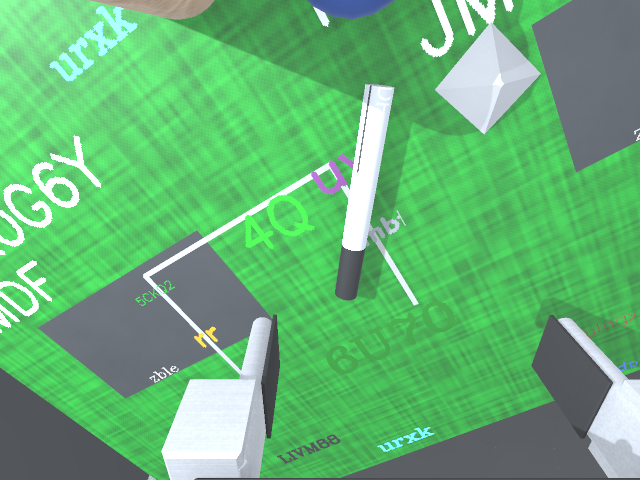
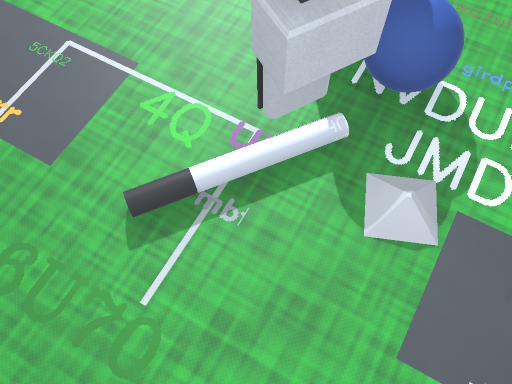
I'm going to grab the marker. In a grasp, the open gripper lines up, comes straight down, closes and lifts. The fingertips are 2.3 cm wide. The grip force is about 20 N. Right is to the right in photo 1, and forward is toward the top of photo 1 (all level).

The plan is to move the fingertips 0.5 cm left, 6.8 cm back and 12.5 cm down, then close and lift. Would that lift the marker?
Yes.

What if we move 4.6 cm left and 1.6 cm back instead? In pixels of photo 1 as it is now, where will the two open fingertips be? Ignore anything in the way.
[154, 374] and [401, 374]

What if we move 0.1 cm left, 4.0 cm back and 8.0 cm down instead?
[294, 297] and [446, 297]

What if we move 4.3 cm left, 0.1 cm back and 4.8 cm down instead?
[195, 268] and [388, 268]
